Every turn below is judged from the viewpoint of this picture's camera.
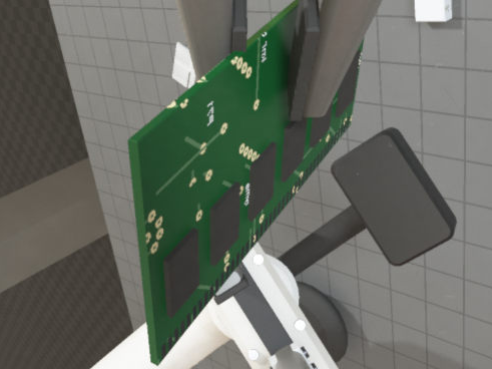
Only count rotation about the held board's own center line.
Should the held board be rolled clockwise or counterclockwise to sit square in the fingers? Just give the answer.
counterclockwise
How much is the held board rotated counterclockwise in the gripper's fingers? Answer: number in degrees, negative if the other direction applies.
-31
